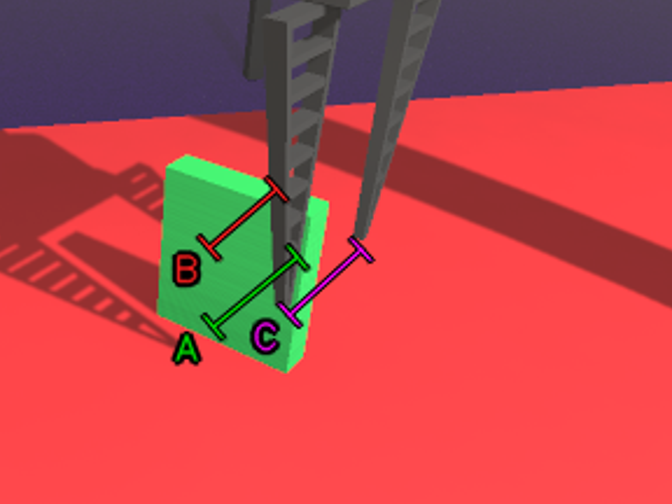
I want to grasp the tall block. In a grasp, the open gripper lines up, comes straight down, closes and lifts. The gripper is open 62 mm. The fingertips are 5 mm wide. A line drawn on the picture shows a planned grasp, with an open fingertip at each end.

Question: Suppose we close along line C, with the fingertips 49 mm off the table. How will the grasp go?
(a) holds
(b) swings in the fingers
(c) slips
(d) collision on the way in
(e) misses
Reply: e
